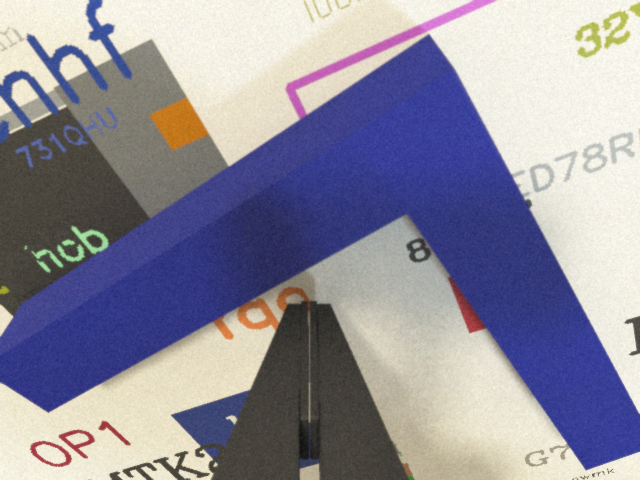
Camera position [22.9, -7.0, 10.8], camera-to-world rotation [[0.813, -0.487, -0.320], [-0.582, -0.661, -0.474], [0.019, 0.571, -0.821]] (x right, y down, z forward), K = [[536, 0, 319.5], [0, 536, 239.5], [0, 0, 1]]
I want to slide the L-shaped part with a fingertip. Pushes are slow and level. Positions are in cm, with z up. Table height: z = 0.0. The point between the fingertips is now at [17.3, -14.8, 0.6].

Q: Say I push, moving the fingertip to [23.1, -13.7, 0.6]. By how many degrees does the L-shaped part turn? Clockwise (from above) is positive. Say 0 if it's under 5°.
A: 0

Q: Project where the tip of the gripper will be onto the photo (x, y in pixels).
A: [497, 172]

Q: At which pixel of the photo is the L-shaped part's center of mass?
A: [373, 281]

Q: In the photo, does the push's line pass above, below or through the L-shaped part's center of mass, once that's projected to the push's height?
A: Through it

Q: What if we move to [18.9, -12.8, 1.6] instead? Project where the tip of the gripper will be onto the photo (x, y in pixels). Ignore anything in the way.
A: [317, 266]

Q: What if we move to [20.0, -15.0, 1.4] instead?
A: [411, 296]

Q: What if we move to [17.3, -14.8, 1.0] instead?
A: [309, 330]

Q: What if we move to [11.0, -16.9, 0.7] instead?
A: [188, 451]

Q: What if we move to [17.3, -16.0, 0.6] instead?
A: [334, 346]
